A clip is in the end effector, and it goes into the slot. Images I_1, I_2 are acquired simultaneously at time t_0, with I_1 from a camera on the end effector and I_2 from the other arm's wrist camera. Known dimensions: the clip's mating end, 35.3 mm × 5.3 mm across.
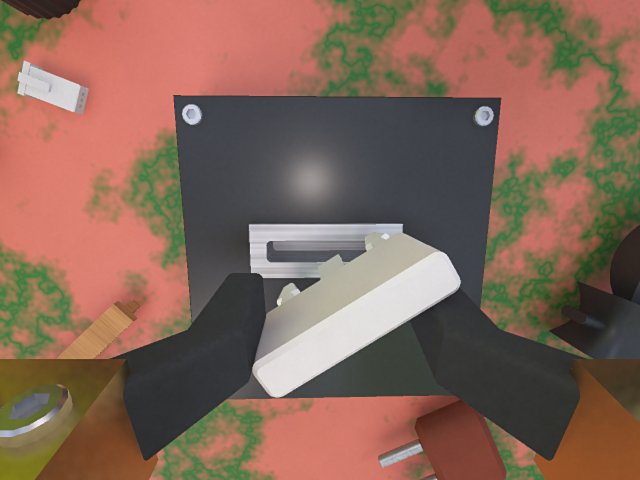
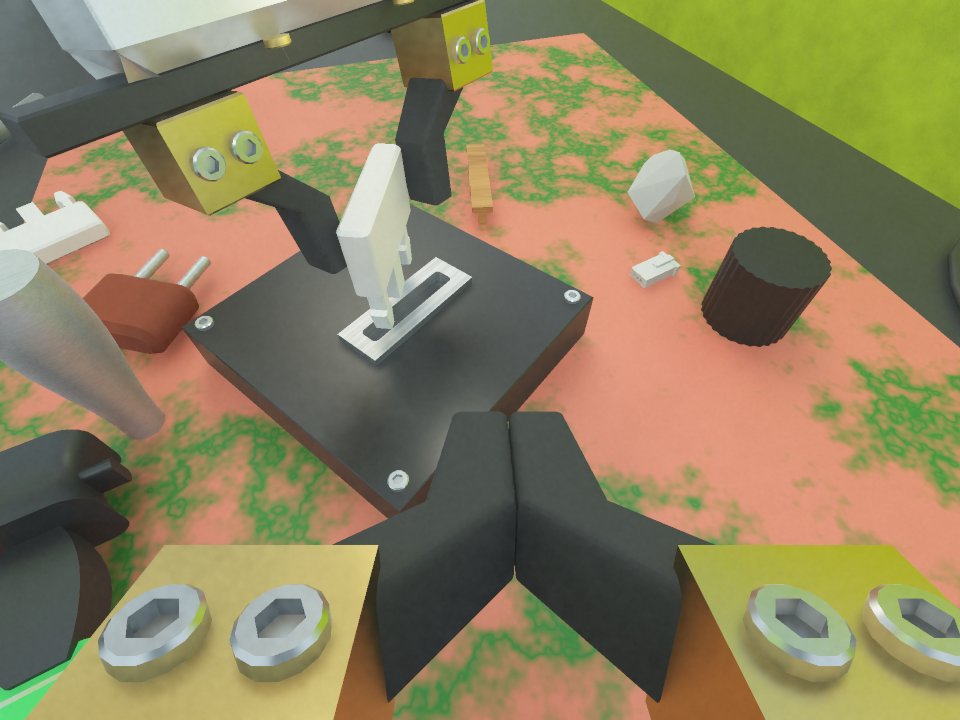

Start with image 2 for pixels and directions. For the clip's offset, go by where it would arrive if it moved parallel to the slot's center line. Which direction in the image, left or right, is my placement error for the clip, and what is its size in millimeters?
Left, 3.5 mm

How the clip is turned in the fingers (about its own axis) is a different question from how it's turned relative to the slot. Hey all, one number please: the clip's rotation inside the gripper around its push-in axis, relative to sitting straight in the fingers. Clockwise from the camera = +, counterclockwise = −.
-32°

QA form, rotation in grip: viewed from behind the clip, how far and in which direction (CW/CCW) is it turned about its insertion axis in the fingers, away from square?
32° CCW

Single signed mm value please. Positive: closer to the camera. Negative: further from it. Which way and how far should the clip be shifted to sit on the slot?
1.8

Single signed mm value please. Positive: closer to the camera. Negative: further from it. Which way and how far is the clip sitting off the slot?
-1.8

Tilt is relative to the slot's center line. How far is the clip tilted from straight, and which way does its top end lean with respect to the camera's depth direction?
2 degrees, top end toward the camera

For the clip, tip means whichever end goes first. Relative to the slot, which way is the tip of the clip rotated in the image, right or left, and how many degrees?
Right, 2 degrees

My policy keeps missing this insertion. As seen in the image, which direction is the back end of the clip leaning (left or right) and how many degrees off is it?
Left, 2 degrees

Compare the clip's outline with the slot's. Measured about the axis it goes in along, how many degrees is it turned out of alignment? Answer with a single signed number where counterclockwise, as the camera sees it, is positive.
+32 degrees

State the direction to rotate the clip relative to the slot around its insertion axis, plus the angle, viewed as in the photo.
clockwise, 32°
